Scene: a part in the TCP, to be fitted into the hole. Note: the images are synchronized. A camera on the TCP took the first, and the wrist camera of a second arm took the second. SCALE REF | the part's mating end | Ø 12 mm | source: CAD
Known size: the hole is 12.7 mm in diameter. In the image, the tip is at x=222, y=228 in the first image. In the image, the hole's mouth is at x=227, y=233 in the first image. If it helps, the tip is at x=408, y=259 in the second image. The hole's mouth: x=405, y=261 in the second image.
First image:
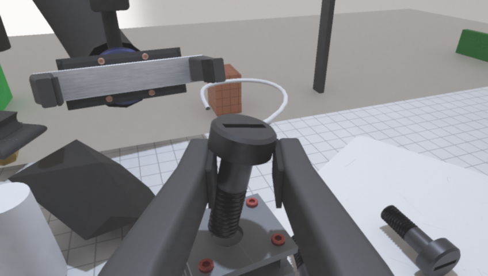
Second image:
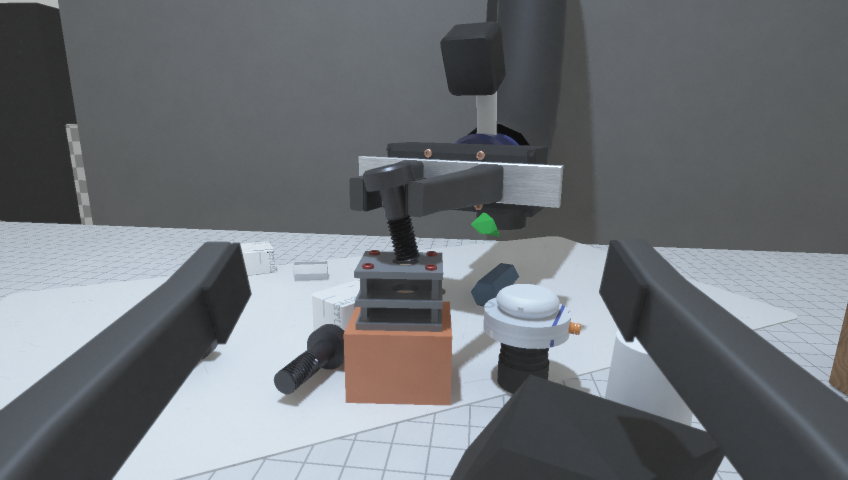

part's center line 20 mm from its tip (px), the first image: x=231, y=186
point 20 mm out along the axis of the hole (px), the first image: x=225, y=193
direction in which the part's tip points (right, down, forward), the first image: [-0.20, 0.89, 0.41]
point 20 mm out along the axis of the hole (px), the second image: x=405, y=220
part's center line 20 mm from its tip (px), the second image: x=398, y=218
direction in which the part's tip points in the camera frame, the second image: [0.21, 0.95, 0.22]
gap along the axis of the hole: 2 mm
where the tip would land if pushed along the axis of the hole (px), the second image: x=407, y=262
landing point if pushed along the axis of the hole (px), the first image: x=222, y=231
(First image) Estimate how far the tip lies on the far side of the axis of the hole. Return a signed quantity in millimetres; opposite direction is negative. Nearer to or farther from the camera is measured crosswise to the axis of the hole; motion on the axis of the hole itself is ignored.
1
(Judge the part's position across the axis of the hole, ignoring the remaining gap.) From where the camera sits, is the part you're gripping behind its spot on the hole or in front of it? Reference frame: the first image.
Behind
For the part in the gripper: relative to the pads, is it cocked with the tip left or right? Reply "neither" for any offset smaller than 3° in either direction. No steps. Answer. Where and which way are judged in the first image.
left
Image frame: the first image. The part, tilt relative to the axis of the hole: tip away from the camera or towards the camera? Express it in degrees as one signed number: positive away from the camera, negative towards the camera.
-4
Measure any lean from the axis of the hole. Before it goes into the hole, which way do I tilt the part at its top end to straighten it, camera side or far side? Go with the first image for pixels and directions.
Camera side
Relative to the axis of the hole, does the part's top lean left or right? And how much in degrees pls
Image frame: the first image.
12° right
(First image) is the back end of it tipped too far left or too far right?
right
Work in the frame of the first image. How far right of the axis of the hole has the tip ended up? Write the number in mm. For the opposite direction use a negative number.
-2
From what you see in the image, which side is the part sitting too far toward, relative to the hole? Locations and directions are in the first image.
The left
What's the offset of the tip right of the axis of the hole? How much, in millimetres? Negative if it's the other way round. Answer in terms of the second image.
1
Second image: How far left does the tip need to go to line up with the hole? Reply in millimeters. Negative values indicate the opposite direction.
1
